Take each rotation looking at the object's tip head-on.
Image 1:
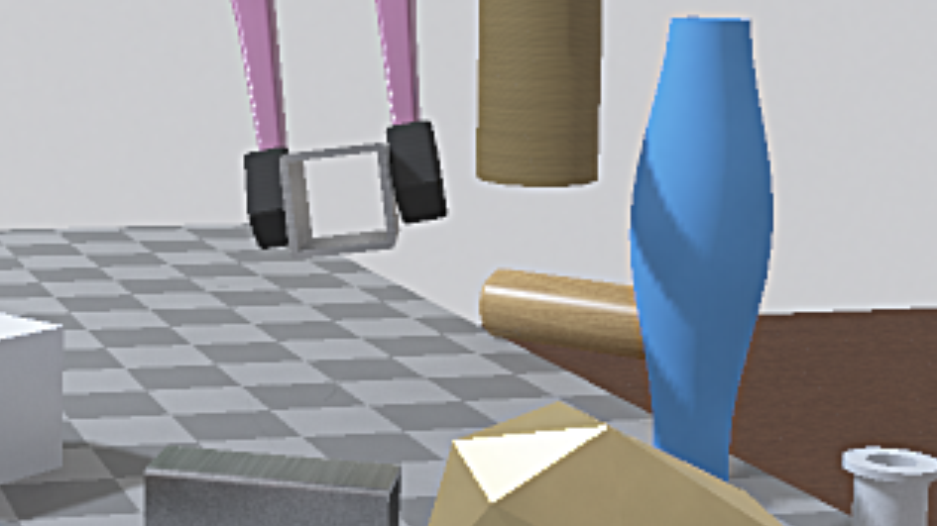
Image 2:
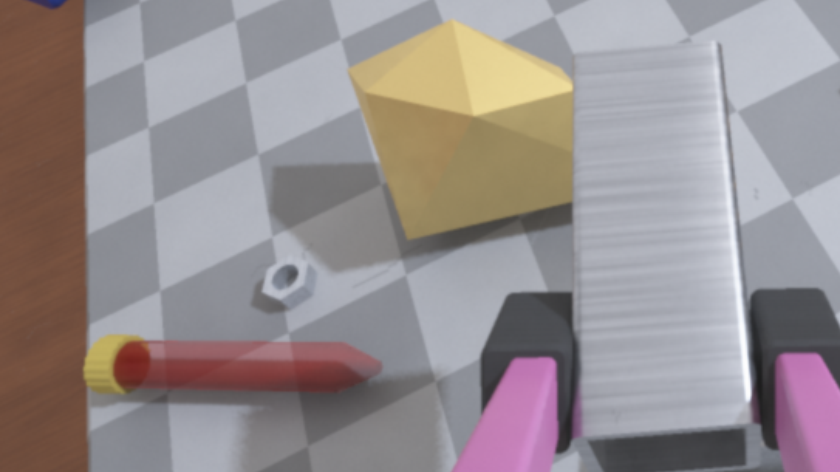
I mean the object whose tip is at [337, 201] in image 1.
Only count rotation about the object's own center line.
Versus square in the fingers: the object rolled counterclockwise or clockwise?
Clockwise
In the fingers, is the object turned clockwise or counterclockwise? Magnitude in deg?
4° clockwise
